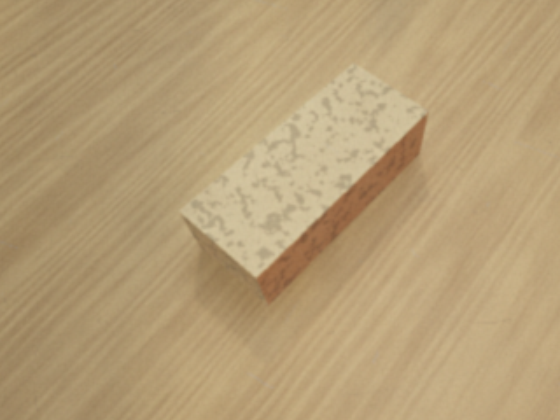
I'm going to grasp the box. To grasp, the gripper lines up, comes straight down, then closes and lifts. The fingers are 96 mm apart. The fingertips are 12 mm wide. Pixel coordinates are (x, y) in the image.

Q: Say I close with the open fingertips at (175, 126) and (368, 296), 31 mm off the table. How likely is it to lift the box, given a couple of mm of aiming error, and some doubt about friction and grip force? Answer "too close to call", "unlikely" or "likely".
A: unlikely
